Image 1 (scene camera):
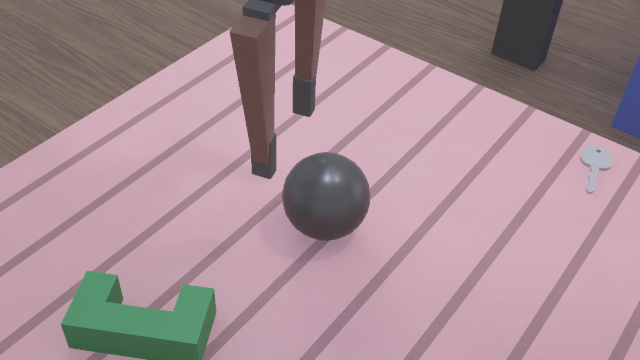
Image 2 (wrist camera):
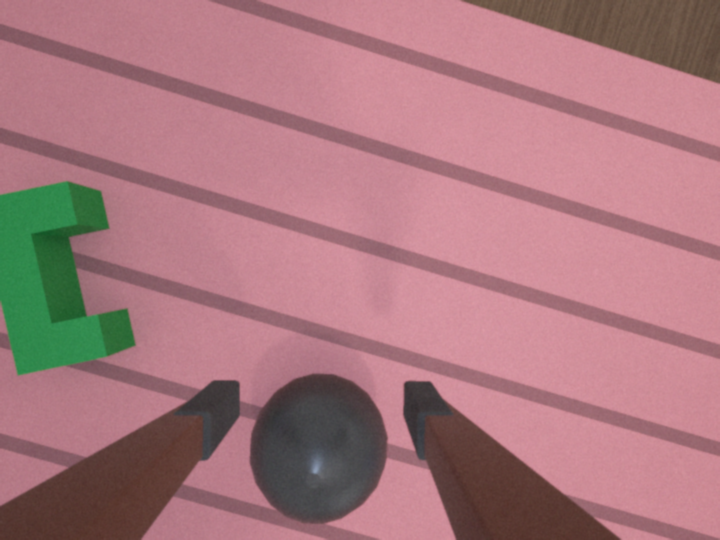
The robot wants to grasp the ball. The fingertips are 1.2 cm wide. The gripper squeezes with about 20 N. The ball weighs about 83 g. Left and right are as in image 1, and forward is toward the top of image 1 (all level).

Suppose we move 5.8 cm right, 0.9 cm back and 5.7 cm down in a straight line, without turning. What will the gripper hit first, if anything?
The ball
